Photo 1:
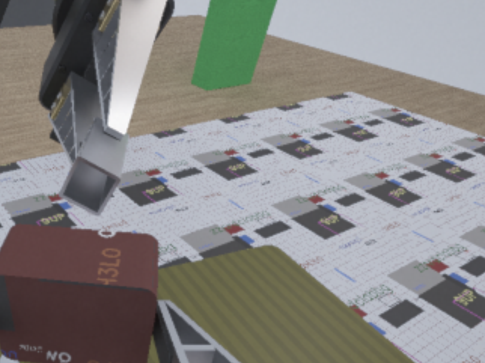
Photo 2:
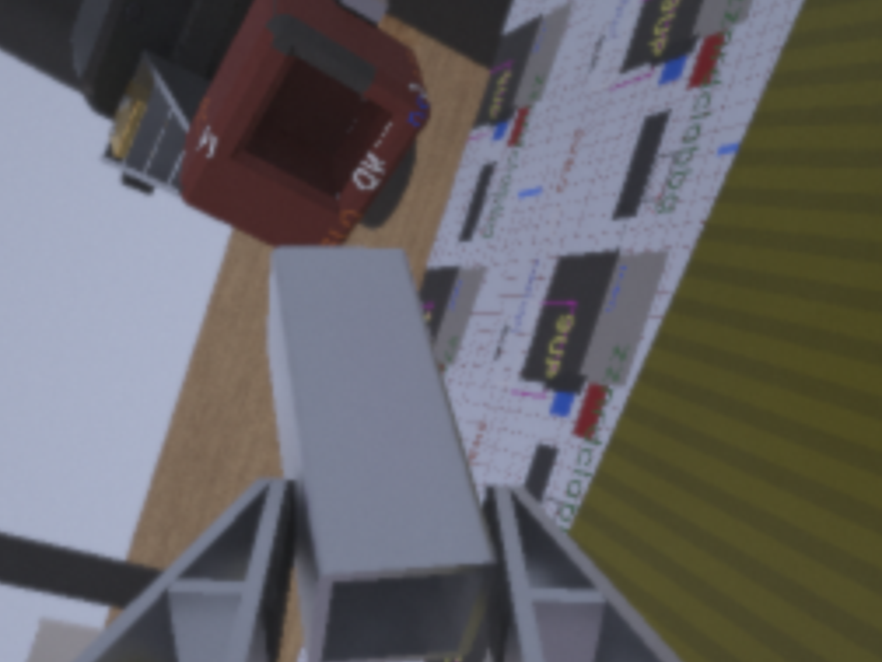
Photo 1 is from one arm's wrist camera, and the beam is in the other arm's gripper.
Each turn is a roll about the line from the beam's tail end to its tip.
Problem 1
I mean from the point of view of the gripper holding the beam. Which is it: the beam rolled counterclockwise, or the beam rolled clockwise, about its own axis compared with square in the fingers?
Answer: clockwise

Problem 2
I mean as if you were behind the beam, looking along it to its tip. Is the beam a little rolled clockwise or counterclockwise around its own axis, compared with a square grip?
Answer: clockwise
